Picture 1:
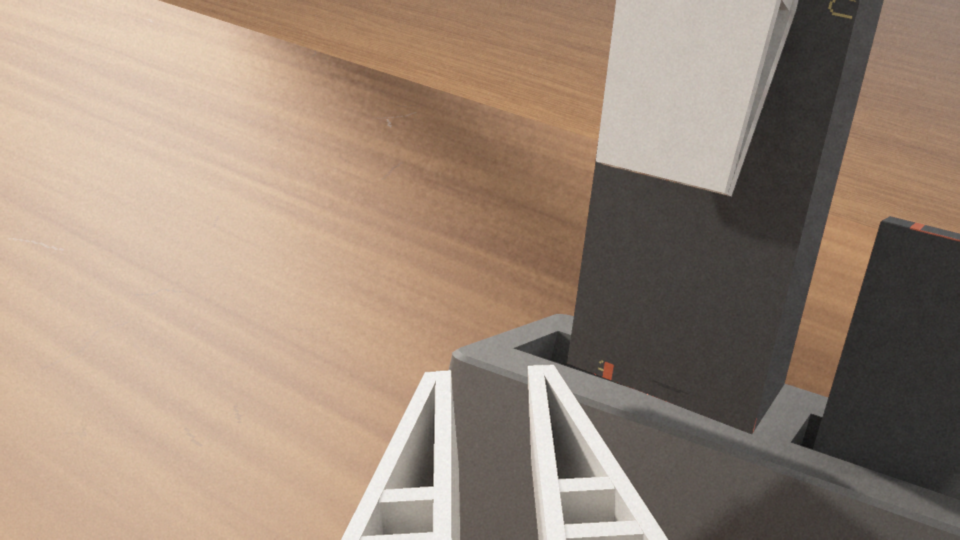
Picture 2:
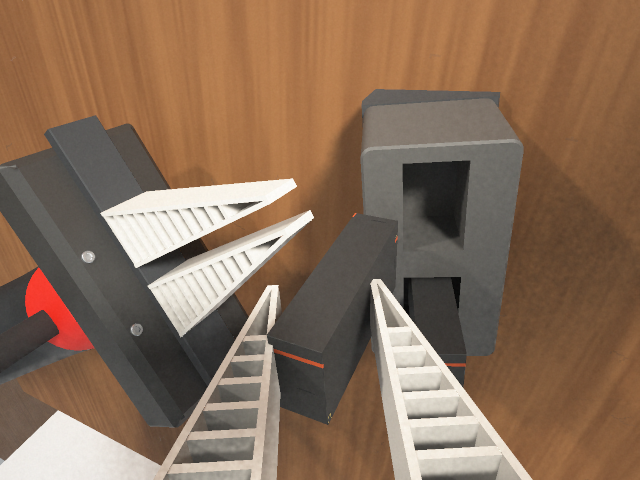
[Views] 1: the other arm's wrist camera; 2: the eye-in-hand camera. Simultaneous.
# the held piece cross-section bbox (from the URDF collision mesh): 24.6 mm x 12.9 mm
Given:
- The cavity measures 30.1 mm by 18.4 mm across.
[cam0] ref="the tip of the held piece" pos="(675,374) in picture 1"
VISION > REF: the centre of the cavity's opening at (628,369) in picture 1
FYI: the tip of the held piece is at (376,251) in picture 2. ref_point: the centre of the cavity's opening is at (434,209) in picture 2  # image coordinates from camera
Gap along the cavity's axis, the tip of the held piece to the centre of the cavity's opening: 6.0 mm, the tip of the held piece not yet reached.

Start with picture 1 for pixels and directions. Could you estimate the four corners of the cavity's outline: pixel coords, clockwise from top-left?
(512,348), (557,330), (741,390), (713,416)

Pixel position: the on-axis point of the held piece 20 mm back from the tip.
(703,235)

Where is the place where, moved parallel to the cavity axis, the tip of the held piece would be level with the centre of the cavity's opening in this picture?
(663,418)

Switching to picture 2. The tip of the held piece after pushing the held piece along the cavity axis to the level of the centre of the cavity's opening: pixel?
(376,240)

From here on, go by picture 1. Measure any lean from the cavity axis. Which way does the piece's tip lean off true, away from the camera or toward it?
Away

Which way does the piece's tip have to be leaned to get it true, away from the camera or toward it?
Toward

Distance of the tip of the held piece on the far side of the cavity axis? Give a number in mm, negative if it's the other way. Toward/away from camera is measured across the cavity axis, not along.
-19

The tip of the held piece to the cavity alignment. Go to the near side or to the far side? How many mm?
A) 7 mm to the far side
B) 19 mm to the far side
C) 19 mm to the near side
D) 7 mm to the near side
B

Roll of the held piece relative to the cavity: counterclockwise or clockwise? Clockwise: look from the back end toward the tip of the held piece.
clockwise

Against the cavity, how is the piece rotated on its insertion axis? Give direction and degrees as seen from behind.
Clockwise 3°

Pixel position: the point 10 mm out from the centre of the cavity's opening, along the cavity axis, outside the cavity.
(645,304)

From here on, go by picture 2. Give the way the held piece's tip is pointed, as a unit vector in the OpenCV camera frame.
[0.42, -0.54, 0.73]

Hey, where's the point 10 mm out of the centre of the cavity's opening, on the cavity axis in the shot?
(438,227)

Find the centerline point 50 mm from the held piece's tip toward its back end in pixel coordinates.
(302,375)

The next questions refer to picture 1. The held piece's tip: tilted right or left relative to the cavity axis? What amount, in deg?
right, 3 degrees

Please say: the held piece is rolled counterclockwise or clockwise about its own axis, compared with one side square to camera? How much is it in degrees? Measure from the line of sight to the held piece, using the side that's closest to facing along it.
clockwise, 16 degrees

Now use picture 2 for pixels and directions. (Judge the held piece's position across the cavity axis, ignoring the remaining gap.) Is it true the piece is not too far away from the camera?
No

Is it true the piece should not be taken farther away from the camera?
Yes
